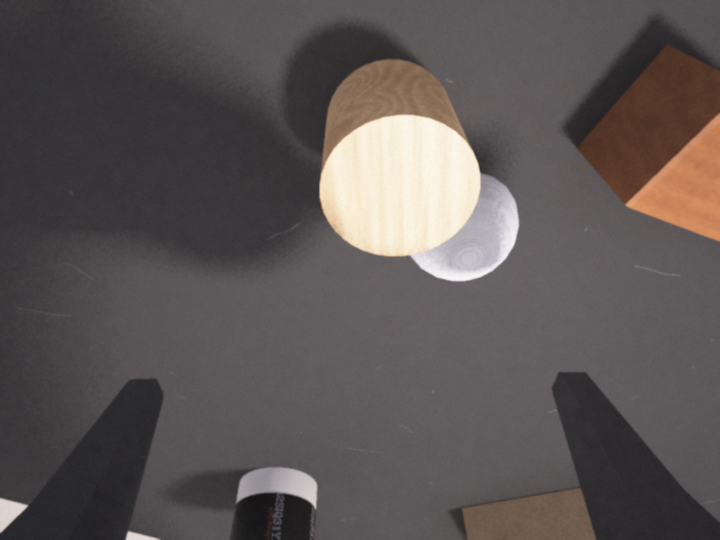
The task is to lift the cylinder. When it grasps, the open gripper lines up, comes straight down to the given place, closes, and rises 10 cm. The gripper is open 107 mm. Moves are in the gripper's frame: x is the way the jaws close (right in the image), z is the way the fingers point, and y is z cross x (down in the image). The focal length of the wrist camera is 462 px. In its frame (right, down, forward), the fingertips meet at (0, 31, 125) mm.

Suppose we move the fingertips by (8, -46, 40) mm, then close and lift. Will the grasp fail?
No.

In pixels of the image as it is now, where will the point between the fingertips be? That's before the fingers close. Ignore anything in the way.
(382, 160)
